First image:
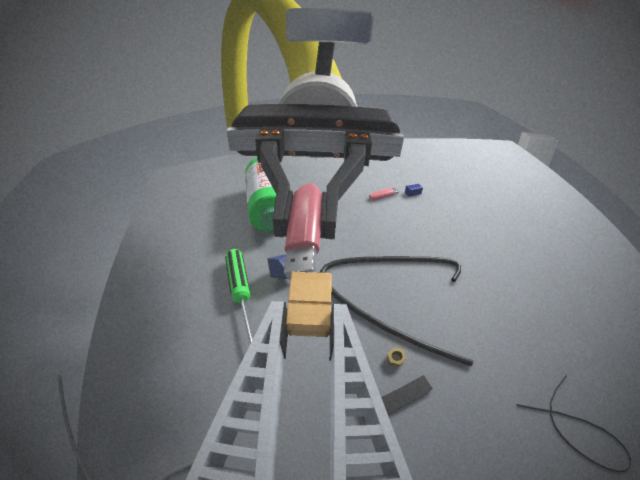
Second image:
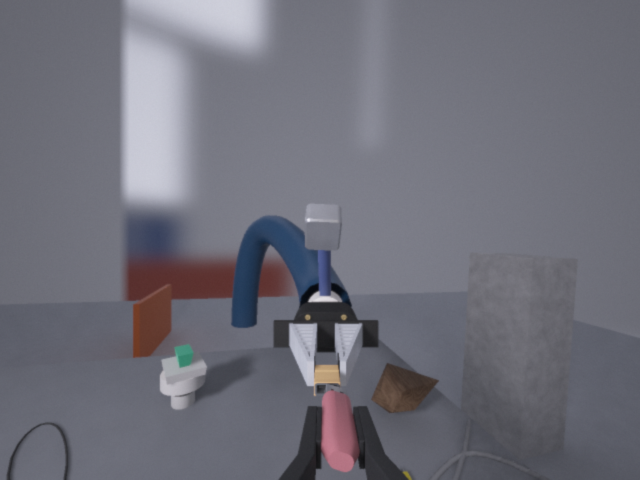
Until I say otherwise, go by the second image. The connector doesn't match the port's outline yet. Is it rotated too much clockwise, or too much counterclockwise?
It's rotated too much clockwise.

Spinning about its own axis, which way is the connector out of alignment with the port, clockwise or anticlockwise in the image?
It's out clockwise.

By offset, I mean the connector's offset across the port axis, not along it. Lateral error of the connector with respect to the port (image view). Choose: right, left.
Right

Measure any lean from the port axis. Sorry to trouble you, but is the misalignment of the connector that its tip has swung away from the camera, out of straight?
Yes

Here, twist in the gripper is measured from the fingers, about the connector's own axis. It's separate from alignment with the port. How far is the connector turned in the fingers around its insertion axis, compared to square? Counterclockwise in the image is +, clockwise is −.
-16.7°

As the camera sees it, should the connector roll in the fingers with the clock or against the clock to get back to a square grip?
against the clock

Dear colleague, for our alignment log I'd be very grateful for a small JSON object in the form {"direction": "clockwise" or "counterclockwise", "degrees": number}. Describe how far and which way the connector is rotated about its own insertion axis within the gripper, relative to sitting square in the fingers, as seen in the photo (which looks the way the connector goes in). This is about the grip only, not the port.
{"direction": "clockwise", "degrees": 16.7}
